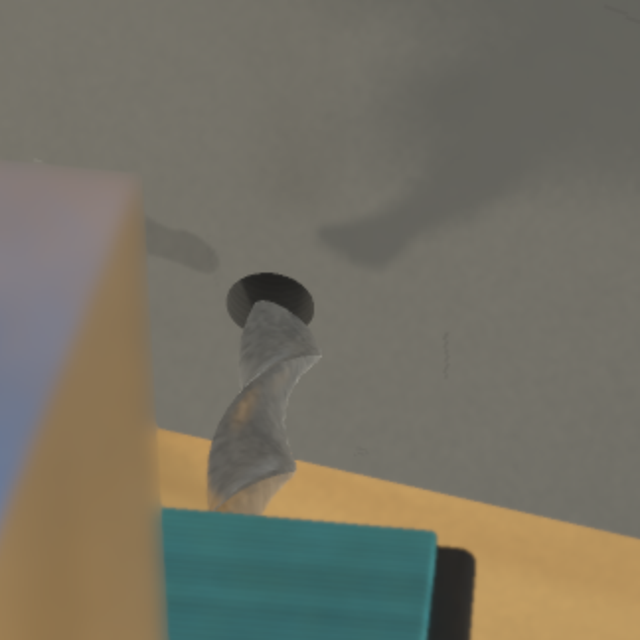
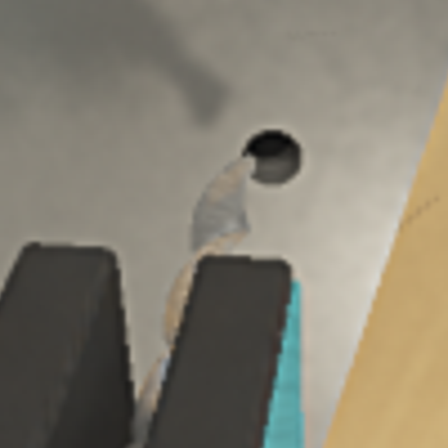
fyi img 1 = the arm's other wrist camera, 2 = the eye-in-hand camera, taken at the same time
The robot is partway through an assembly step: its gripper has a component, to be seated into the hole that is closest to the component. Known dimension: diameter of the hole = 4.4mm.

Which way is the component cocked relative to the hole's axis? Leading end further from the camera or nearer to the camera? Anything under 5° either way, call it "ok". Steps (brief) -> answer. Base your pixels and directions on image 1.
If it were straight, the component would be seen about 44° from end-on
It's seen about 31° from end-on
Its tail end leans 44 - 31 = 13° nearer to the camera, so its leading end points further from the camera
Final answer: further
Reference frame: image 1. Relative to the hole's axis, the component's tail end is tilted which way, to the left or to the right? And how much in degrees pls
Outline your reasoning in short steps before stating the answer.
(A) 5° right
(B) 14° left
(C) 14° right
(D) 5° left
Leading end at (286, 328)
10 mm back along its center line: (257, 443)
If it were straight, that would be at (276, 482)
The difference has a component of 21.2 px to the left
At about 22.72 px/mm, that's 21.2 / 22.72 = 0.9 mm
Its tail end leans asin(0.9 / 10) = 5° that way, so its leading end points to the right
Final answer: D
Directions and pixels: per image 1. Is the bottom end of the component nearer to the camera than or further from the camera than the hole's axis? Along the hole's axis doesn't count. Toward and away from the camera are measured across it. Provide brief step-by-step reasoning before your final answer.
Image 1: leading end at (286, 328), hole at (270, 305)
Image 2: leading end at (235, 174), hole at (272, 158)
Let g be the gap along the axis, d the offset away from image 1's camera, and s the offset to the right in image 1
s ≈ 0.8 mm
In image 1 it looks 1.0 mm out along the axis: 0.68 g + 0.73 d = 1.0
In image 2 it looks -2.7 mm across the axis (right is positive): 0.96 d + 0.27 s = -2.7
Solving: g = 4.7 mm, d = -3.0 mm
Final answer: nearer
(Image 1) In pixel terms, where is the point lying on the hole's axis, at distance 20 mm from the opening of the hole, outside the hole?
(248, 614)
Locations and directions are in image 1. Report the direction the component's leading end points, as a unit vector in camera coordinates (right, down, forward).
[-0.01, -0.65, 0.76]
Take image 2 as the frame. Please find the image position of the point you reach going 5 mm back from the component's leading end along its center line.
(225, 212)
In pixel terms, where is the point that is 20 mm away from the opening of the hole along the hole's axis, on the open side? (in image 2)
(307, 297)
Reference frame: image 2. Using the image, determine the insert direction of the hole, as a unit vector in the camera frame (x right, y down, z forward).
[-0.23, -0.59, 0.77]
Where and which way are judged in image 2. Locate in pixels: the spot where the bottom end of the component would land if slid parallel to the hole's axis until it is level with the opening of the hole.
(230, 146)
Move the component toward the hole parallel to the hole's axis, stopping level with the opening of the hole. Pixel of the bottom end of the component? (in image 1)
(290, 262)
